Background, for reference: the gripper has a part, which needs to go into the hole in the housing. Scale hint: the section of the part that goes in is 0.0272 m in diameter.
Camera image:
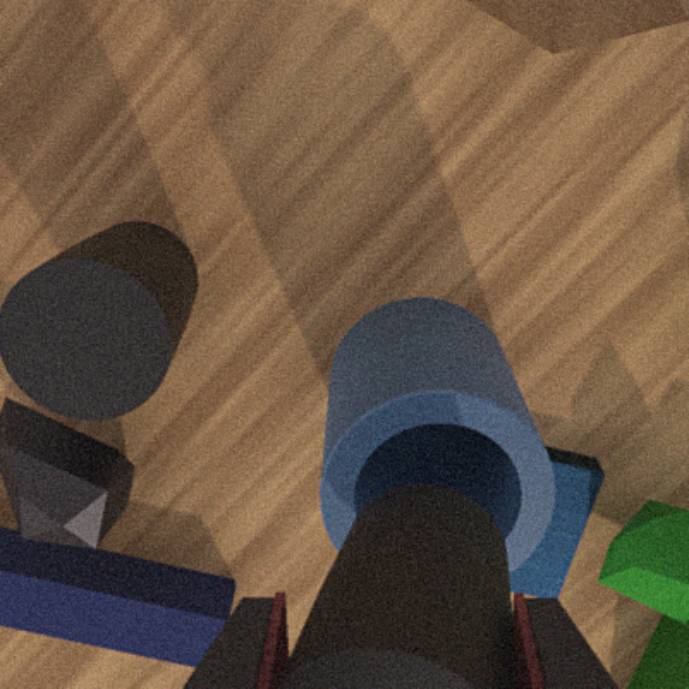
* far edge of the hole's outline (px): (447, 570)

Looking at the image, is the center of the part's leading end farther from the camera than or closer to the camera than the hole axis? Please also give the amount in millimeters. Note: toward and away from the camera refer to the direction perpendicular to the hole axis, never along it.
farther, 2.7 mm

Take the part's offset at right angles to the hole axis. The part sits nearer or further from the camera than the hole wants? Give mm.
Further, 2.7 mm.
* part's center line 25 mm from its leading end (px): (403, 675)

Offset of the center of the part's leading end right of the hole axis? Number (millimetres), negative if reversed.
-2.8

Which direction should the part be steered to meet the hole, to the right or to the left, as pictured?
It should be steered to the right.

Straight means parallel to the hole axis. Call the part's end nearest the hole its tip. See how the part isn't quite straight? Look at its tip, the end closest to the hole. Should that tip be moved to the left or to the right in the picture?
Left

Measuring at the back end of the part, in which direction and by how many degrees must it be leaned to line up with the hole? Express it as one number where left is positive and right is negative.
-11.1°
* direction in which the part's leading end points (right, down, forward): [0.19, -0.30, 0.94]
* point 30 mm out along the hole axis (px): (457, 626)
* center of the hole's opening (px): (437, 499)
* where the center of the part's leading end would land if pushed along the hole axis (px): (422, 515)
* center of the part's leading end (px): (427, 553)
